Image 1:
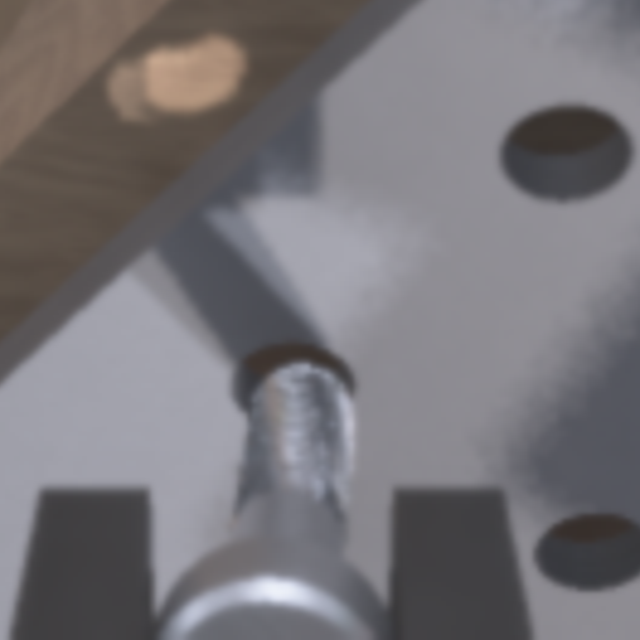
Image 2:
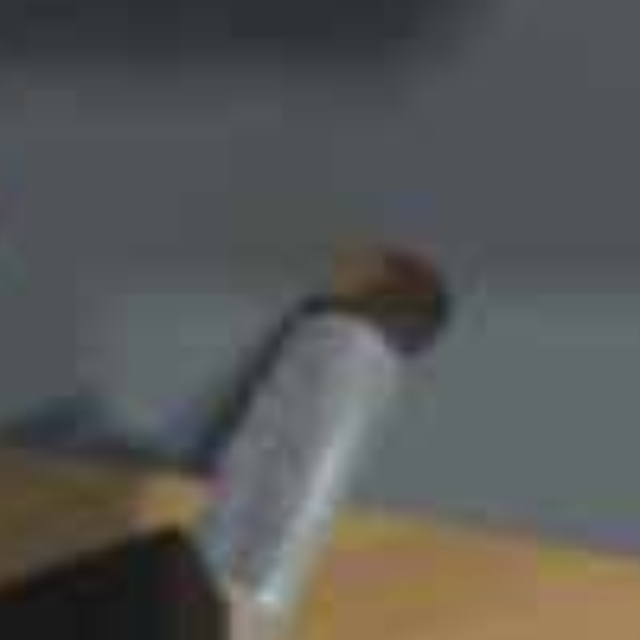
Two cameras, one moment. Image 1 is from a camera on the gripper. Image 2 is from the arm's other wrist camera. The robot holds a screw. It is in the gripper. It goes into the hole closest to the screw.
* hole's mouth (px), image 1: x=292, y=386
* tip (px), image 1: x=302, y=414
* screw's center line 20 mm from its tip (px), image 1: x=283, y=582
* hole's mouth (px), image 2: x=378, y=309
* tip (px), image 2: x=346, y=354
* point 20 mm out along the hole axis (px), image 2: x=403, y=577
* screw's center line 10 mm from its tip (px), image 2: x=268, y=509
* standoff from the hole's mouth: 3.4 mm
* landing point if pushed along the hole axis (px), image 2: x=342, y=313
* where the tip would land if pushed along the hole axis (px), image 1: x=301, y=365

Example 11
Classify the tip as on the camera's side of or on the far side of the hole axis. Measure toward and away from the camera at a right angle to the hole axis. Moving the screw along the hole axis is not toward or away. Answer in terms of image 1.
camera's side

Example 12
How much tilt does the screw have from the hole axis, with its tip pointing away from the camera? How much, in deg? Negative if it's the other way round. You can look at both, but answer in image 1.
28

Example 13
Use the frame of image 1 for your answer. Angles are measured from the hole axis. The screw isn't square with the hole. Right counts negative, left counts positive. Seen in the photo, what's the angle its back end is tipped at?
3°
